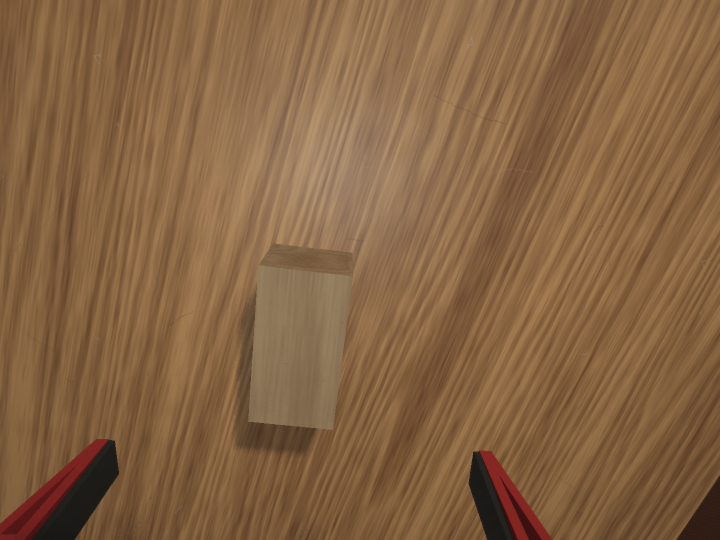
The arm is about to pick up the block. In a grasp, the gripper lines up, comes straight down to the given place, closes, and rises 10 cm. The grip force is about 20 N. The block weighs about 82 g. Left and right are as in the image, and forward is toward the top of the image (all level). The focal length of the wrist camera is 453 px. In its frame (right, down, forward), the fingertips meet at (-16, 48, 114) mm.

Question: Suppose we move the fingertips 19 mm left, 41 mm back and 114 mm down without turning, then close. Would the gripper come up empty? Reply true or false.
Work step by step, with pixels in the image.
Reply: Open fingertips: (202, 369) and (374, 375)
Their height above the table: 24 mm
Way in: clear.
The fingers overlap it by 16 mm from their tips.
Width at the pads: 42 mm
Once gripped, the pads press on it about 5° from head-on.
Weight: about 82 g
Center of mass: (302, 334), 20 mm horizontally from the middle of where it's gripped
The pads can hold that.
Answer: false

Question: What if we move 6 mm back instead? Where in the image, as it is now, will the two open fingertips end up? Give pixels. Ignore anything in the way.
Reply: (121, 477) and (468, 486)

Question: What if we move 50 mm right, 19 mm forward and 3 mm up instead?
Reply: (318, 391) and (690, 404)
